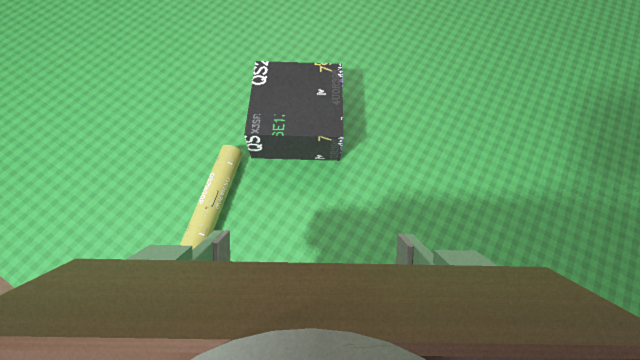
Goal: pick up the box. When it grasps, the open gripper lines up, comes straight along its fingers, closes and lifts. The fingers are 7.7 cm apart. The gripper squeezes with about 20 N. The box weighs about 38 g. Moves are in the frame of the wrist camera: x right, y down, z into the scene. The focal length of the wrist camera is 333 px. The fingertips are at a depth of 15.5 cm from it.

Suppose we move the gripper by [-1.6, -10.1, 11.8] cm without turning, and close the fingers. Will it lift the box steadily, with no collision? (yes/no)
yes

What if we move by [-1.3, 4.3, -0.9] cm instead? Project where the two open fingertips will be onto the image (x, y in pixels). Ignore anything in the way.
[194, 353] and [370, 356]

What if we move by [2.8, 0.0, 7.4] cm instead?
[300, 228] and [412, 230]

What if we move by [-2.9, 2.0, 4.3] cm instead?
[201, 269] and [330, 271]

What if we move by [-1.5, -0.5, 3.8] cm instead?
[222, 228] and [355, 231]

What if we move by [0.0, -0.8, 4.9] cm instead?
[252, 220] and [377, 223]

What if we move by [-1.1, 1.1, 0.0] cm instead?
[206, 276] and [372, 279]

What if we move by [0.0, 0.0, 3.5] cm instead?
[246, 238] and [382, 241]
